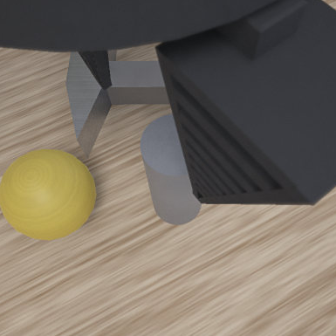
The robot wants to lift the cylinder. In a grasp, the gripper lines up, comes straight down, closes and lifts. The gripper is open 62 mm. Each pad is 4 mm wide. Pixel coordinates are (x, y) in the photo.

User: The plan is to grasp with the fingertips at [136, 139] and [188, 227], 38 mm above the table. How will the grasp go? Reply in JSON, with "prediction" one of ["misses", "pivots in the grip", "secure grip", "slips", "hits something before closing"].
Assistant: {"prediction": "secure grip"}
